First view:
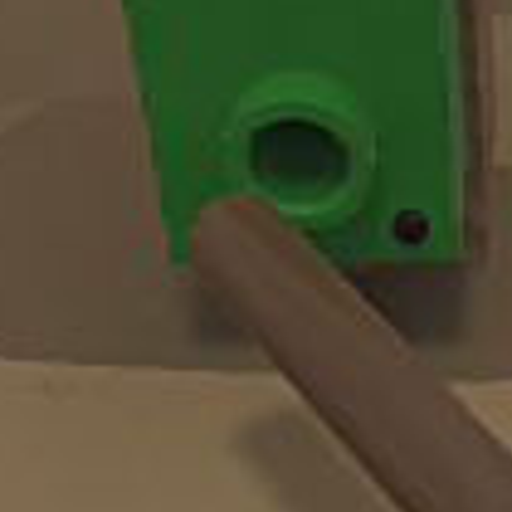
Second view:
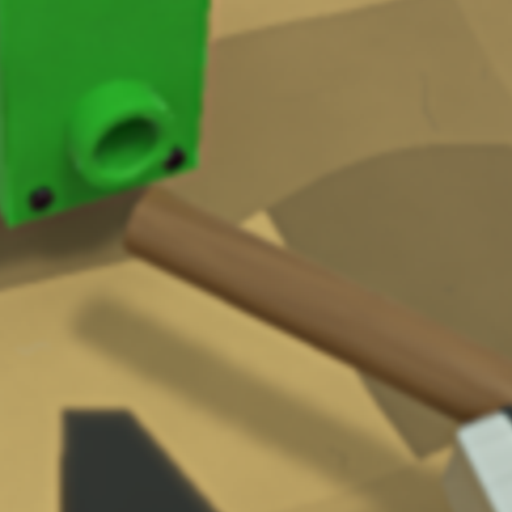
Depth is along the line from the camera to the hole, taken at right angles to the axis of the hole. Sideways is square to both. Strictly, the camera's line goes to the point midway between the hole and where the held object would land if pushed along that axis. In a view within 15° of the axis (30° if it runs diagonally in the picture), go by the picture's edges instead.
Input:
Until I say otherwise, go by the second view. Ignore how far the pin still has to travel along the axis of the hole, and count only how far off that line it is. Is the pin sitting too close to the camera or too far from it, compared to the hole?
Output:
Too close

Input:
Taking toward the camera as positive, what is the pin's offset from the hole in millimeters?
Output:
3.4 mm

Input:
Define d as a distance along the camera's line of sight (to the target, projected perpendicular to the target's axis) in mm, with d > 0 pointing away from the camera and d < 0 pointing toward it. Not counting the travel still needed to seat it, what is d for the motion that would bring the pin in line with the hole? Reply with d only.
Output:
3.4

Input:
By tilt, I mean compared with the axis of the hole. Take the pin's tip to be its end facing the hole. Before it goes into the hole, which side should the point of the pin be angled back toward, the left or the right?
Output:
It should be angled back toward the right.

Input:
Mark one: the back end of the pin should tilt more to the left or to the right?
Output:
left

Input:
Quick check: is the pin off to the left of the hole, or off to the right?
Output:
It's off to the left.

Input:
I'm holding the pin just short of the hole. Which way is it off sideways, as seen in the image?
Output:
Left.
